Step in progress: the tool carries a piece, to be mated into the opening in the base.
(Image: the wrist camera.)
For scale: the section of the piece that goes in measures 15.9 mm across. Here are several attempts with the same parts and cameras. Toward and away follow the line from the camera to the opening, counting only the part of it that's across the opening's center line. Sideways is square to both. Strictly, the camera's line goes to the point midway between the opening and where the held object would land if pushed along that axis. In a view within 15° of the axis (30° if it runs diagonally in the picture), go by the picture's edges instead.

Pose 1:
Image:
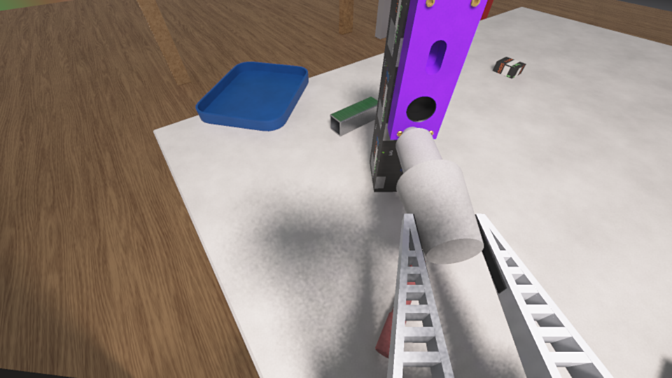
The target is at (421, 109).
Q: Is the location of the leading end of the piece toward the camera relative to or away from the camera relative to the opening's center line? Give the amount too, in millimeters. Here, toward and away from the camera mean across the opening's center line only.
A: Away, 12.8 mm
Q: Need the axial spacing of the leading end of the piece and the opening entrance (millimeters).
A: 2.5 mm

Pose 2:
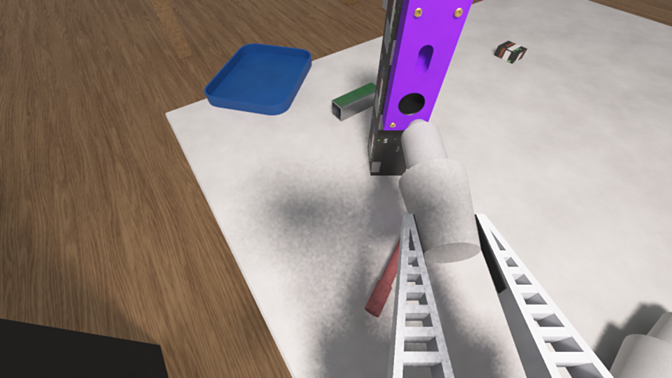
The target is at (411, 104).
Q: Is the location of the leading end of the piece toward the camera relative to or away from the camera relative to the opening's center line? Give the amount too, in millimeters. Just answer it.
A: Away, 0.4 mm
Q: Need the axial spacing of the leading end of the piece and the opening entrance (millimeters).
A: 21.5 mm

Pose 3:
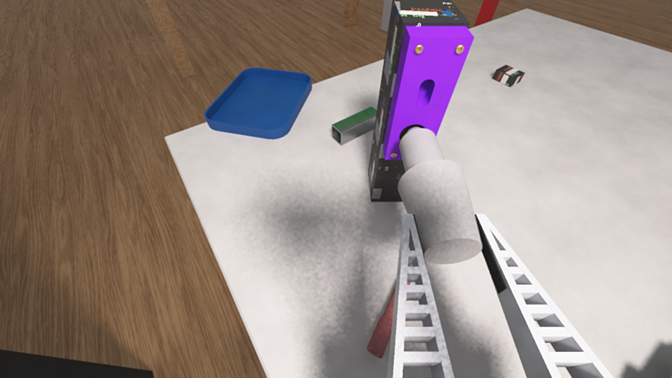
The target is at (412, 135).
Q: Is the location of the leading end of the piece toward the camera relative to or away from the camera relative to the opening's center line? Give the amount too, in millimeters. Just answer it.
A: Toward, 2.9 mm
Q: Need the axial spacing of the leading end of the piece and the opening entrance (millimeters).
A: 2.5 mm

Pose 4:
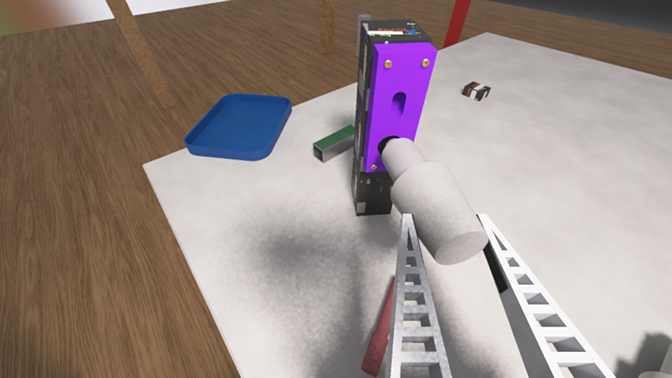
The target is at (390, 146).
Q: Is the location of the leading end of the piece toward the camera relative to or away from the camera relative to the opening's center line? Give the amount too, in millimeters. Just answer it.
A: Toward, 2.8 mm
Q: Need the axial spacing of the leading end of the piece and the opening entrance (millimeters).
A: 3.4 mm

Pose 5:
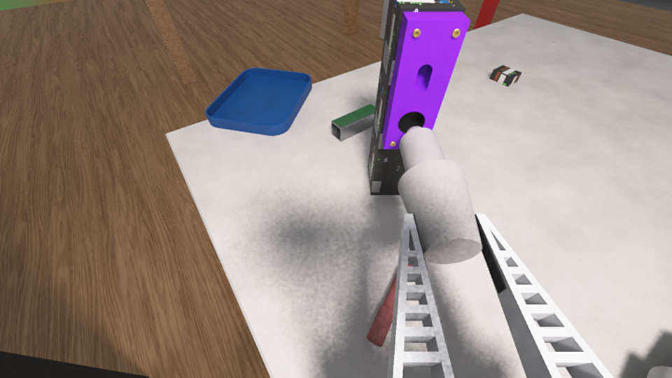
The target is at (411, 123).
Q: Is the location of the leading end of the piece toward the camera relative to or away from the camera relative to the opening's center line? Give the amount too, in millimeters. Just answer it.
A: Away, 0.3 mm
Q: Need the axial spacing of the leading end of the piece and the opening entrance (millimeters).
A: 10.6 mm

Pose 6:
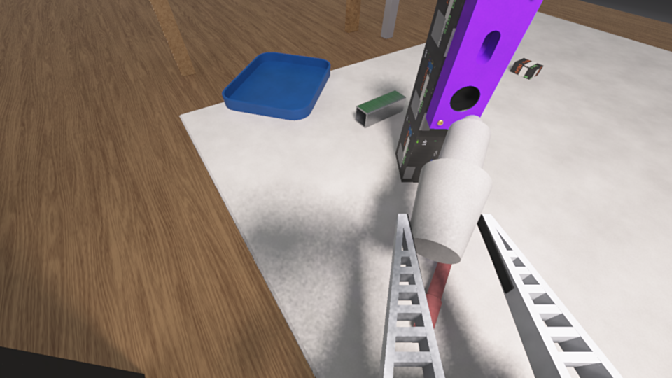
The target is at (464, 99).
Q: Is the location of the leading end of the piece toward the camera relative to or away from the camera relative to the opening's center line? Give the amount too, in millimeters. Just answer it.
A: Away, 1.2 mm
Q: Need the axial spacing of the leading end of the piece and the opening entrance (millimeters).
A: 20.8 mm

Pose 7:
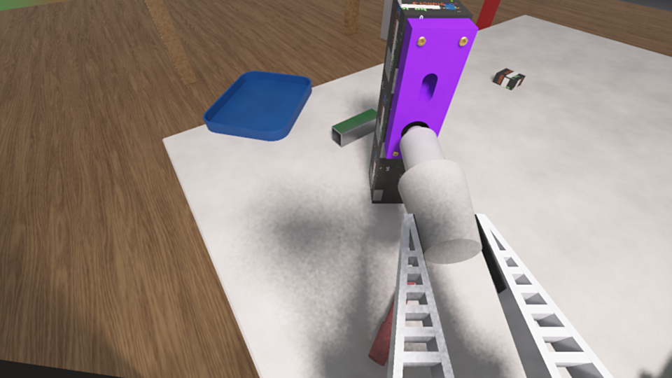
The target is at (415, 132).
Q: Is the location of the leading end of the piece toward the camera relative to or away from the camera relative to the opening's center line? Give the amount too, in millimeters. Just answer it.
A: 0.0 mm
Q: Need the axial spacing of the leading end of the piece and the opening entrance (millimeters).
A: 0.2 mm

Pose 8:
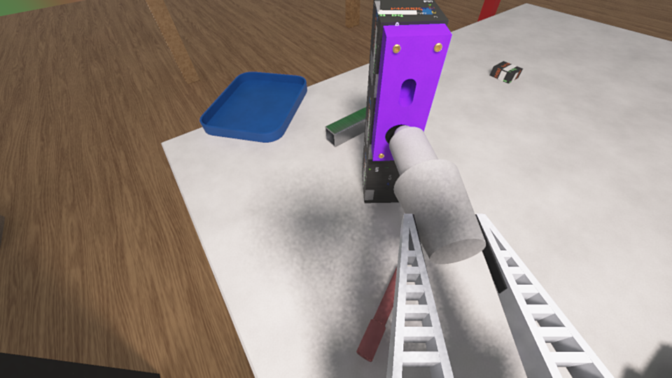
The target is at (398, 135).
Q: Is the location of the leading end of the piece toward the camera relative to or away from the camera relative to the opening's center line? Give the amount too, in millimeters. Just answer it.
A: Toward, 2.9 mm
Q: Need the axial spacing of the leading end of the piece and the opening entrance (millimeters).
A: 1.3 mm
